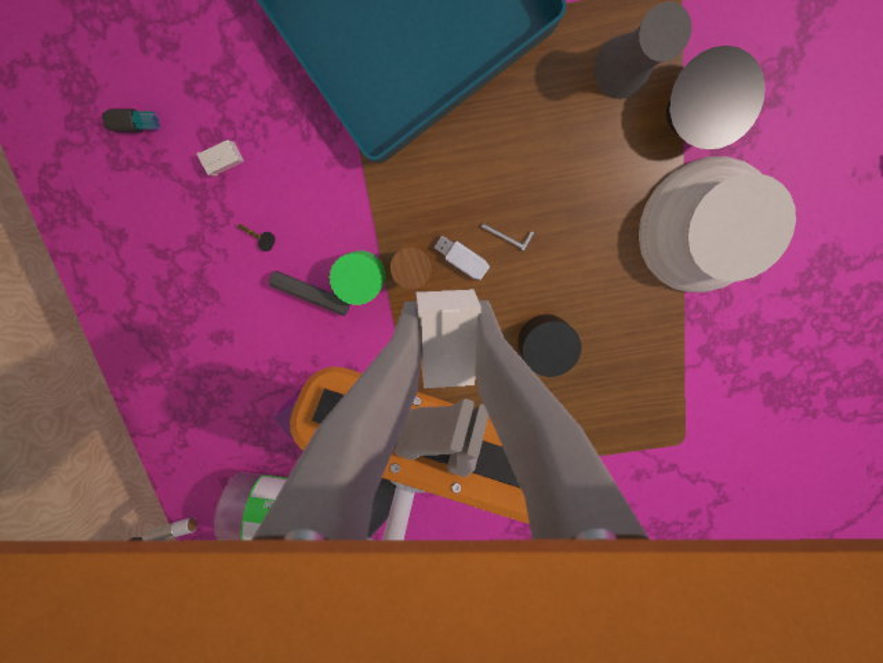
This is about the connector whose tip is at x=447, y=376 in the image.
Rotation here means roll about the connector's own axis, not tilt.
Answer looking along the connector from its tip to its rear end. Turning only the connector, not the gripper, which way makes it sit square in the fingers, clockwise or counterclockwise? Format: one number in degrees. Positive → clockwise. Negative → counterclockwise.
-7

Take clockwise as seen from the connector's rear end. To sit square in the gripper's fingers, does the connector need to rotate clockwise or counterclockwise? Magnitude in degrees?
7 degrees clockwise
